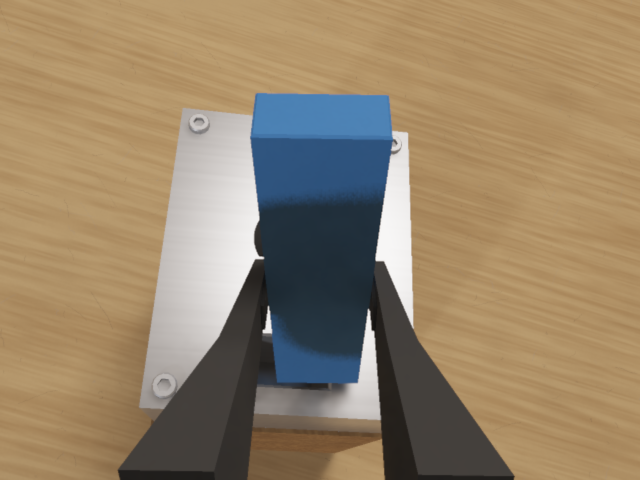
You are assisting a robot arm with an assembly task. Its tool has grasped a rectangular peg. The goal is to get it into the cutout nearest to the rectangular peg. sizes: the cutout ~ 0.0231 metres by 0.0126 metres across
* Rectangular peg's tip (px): (317, 365)
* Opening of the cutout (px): (285, 360)
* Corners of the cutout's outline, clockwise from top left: (243, 334), (330, 339), (328, 387), (239, 382)
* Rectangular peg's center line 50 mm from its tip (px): (319, 248)
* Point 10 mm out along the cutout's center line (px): (289, 353)
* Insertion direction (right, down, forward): [-0.14, 0.38, 0.91]
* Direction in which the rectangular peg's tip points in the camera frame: [-0.01, 0.61, 0.79]
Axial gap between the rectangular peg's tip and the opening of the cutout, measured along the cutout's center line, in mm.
Can't tell exactly when looking along the axis: probably 0 to 12 mm. A side view would help.
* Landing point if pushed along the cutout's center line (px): (315, 368)
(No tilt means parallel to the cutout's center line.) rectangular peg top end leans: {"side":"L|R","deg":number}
{"side":"L","deg":7}
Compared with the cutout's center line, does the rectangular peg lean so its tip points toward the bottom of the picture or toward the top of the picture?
Down
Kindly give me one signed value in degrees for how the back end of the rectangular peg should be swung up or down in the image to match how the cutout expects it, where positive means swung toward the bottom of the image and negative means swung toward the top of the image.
+15°
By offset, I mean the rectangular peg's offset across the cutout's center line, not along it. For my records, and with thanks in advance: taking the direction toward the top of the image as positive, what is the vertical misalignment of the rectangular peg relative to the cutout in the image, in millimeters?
-1.7 mm
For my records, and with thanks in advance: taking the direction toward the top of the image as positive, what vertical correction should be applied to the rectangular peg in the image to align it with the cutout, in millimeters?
+1.7 mm
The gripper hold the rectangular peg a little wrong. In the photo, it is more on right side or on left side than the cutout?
Right side
